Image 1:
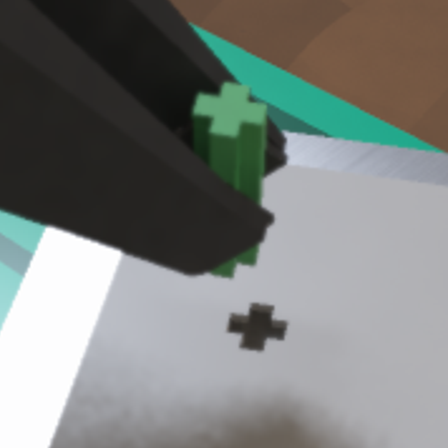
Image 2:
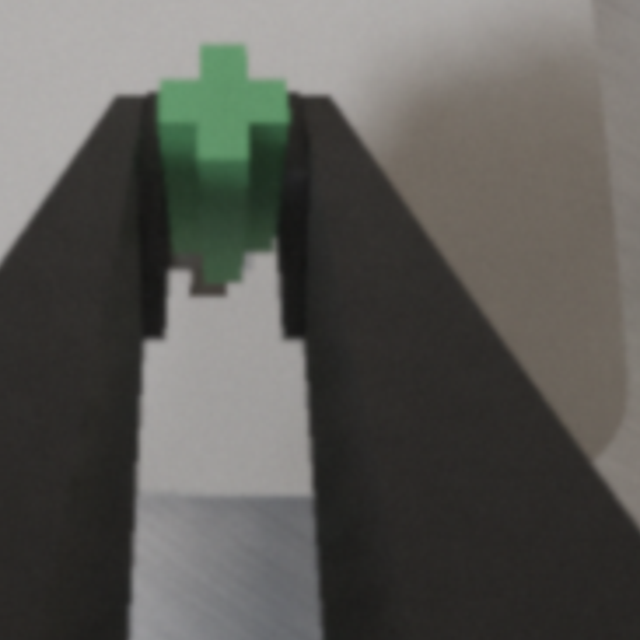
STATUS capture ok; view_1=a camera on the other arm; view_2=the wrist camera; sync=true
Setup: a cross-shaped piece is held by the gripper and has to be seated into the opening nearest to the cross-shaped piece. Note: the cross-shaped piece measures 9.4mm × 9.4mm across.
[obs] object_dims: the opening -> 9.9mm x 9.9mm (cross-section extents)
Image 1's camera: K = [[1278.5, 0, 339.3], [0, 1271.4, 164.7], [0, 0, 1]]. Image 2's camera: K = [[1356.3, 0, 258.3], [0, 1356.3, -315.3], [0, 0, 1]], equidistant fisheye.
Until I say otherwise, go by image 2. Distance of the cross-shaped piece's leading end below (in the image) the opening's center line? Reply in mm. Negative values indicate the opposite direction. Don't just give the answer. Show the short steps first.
Tip at (223, 236), opening at (209, 253)
Gap along the axis ≈ 22.3 mm
Pushed straight in, it lands at (238, 285)
Its miss has a component of 31.2 px down in the image
Scale that way ≈ 8.57 px/mm
Offset = 31.2 / 8.57 = 3.6 mm
=> +3.6
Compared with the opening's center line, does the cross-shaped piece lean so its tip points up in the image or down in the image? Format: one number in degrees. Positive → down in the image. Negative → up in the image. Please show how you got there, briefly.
Tip at (223, 236)
30 mm back along its center line: (223, 117)
If it were straight, that would be at (194, 139)
The difference has a component of 22.0 px up in the image
At about 12.37 px/mm, that's 22.0 / 12.37 = 1.8 mm
Its upper end leans asin(1.8 / 30) = 3° that way, so its tip points down in the image
=> +3
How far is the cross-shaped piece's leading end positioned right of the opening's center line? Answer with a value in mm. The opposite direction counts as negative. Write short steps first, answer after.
Tip at (223, 236), opening at (209, 253)
Gap along the axis ≈ 22.3 mm
Pushed straight in, it lands at (238, 285)
Its miss has a component of 29.5 px right
Scale that way ≈ 9.04 px/mm
Offset = 29.5 / 9.04 = 3.3 mm
=> +3.3
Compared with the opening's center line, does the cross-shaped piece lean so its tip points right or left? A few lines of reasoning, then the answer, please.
Tip at (223, 236)
30 mm back along its center line: (223, 117)
If it were straight, that would be at (194, 139)
The difference has a component of 28.6 px right
At about 13.26 px/mm, that's 28.6 / 13.26 = 2.2 mm
Its upper end leans asin(2.2 / 30) = 4° that way, so its tip points left
=> left
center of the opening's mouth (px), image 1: (257, 326)
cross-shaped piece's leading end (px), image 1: (227, 252)
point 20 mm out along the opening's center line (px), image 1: (255, 249)
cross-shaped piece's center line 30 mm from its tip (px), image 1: (230, 124)
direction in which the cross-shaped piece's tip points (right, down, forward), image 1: [-0.08, 0.64, 0.76]
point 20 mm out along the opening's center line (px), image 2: (192, 206)
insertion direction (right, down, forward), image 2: [0.05, 0.61, 0.79]
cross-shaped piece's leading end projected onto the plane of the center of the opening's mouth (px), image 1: (231, 338)
